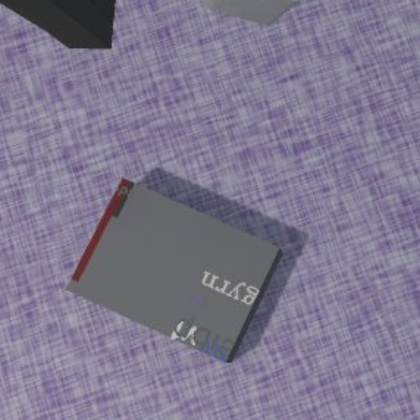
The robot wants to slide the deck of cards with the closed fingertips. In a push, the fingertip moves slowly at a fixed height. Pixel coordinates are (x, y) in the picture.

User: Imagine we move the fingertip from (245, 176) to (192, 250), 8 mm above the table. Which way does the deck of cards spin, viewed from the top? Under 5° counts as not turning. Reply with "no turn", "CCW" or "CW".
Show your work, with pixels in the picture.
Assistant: In the picture, it goes mostly down.
The center of mass is at (177, 270).
The push's line passes through the center of mass.
Pushing down, through the center of mass, slides it with almost no turn.
Answer: no turn
